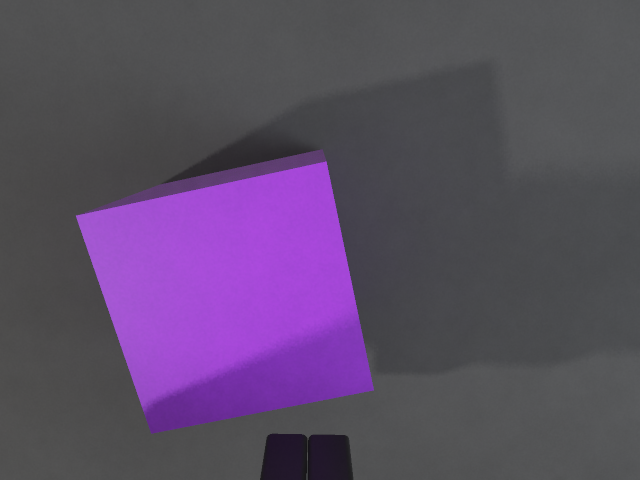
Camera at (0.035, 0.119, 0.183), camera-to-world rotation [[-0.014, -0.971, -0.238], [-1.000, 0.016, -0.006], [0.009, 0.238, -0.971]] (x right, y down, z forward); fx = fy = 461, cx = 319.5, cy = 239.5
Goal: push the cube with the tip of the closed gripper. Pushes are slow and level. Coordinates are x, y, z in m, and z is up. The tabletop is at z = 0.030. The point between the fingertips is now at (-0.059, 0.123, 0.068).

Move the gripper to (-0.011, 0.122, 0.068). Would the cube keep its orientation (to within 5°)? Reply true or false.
false

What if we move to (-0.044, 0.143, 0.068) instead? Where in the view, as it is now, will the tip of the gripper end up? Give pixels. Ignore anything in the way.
(231, 414)

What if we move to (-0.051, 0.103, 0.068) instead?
(376, 432)

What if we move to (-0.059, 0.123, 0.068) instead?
(305, 458)
